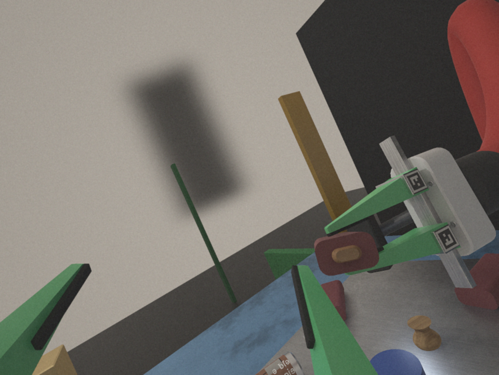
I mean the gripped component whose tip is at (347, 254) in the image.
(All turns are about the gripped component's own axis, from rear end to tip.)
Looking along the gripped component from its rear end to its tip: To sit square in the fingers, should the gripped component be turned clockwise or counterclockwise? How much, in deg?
9 deg clockwise
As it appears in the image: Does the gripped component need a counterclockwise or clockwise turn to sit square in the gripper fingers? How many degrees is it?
9 deg counterclockwise
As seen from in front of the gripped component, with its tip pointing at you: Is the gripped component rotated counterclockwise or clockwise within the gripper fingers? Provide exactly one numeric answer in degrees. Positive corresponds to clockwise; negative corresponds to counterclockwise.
+9
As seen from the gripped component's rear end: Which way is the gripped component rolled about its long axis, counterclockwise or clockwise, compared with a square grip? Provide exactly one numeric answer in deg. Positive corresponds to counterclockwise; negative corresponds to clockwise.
+9
